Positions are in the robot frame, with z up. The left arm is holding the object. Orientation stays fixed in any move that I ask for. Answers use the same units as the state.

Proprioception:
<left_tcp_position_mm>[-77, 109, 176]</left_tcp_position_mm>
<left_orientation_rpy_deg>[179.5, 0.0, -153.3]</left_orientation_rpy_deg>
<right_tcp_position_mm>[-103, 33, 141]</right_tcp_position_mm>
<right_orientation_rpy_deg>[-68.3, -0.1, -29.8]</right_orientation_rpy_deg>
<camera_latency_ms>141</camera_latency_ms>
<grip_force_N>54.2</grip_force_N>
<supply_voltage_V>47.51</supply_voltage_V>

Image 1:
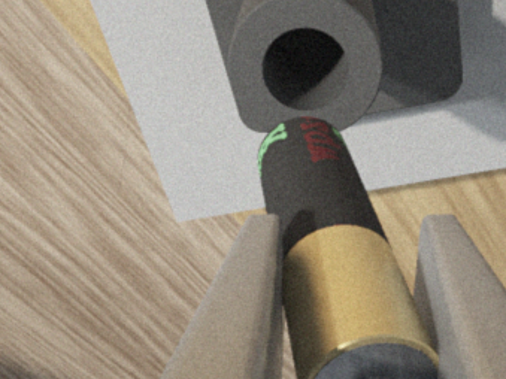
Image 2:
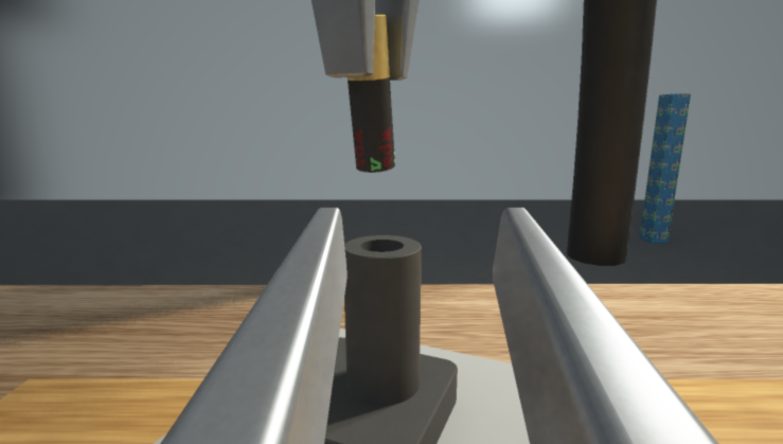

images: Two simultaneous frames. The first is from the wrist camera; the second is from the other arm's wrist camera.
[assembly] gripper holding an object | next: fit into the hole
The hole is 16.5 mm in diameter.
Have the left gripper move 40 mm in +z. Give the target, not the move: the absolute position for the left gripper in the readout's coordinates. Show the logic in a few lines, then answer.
Now at [-77, 109, 176]
Move by [0, 0, 40]
x: -77 + 0 = -77
y: 109 + 0 = 109
z: 176 + 40 = 216
Answer: [-77, 109, 216]

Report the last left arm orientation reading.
[179.5, 0.0, -153.3]
